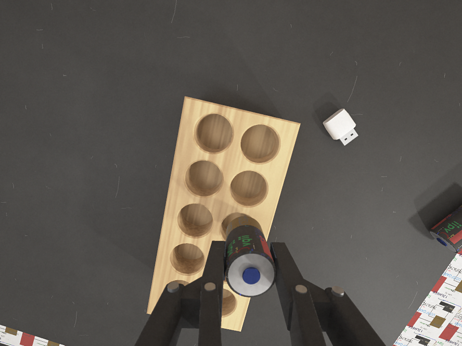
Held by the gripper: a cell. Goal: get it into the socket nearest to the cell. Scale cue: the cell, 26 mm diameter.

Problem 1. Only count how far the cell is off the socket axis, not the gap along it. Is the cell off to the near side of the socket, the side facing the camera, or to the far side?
near
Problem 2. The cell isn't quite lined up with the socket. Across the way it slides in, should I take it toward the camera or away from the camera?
away
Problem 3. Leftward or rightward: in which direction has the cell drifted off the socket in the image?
Rightward
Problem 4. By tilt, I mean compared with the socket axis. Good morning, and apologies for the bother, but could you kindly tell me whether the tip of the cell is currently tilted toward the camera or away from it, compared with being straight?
Away
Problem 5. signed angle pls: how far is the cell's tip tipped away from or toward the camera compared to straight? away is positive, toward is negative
+3°
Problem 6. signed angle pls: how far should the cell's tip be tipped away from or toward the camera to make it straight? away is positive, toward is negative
-3°
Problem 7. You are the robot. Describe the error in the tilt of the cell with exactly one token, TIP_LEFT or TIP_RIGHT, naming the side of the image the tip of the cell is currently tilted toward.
TIP_LEFT
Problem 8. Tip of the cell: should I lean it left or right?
Right.
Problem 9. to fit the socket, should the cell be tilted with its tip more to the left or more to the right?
right
